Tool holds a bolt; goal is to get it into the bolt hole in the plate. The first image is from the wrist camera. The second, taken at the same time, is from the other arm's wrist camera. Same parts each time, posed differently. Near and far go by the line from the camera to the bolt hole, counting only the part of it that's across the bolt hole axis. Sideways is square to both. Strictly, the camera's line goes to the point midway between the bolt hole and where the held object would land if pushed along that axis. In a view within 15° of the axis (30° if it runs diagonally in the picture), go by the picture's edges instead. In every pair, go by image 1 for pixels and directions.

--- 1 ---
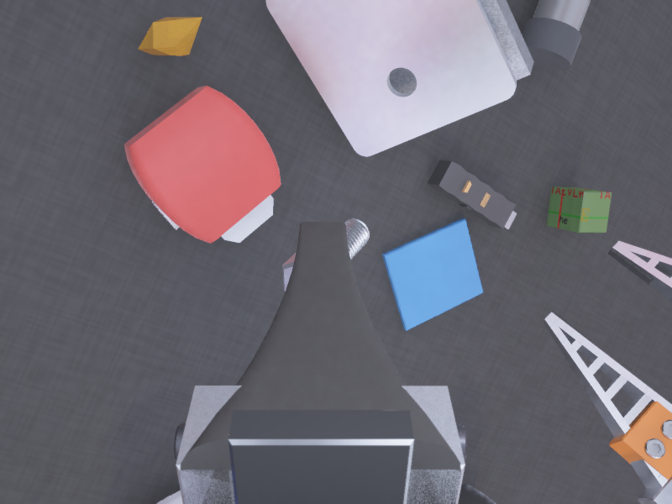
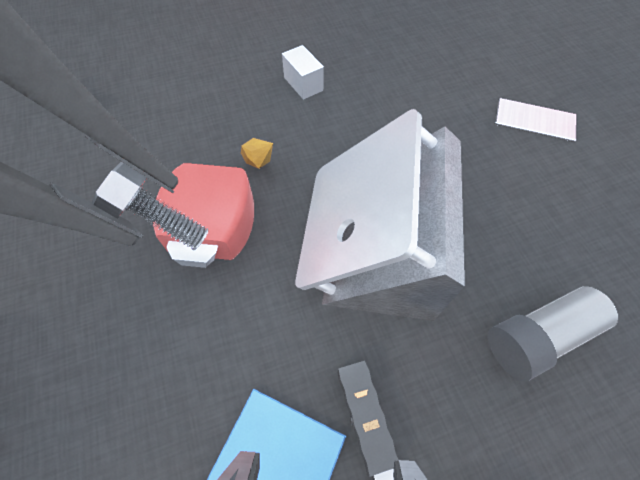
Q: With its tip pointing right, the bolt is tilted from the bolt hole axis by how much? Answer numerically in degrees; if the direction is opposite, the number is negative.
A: 9
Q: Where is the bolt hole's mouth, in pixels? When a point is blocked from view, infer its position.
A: [401, 82]
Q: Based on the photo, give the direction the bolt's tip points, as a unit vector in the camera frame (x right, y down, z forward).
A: [0.44, -0.48, 0.76]
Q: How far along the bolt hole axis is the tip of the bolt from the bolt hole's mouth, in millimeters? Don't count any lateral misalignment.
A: 53.4 mm

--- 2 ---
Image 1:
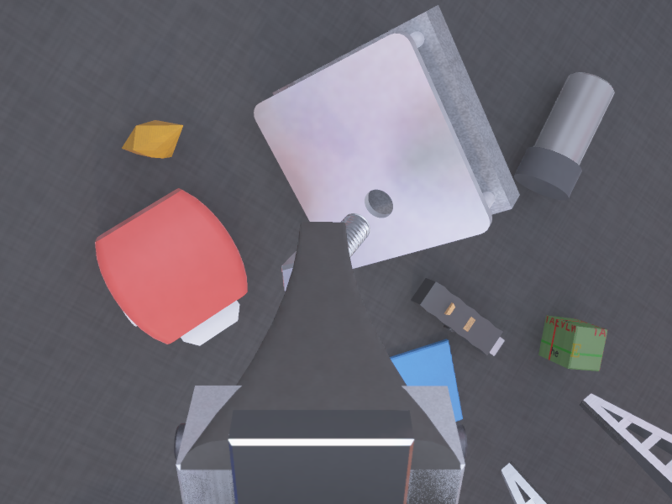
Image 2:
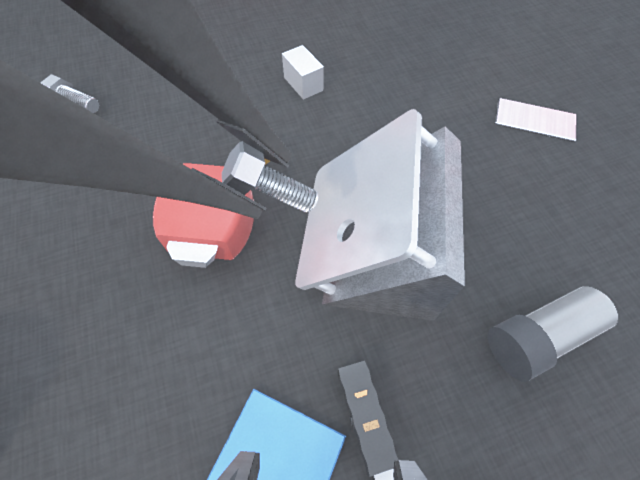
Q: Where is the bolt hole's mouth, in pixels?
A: [378, 203]
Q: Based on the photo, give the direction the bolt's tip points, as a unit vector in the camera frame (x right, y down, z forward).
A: [0.46, -0.54, 0.71]
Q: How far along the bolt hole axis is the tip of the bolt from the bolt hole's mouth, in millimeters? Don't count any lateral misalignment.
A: 22.1 mm
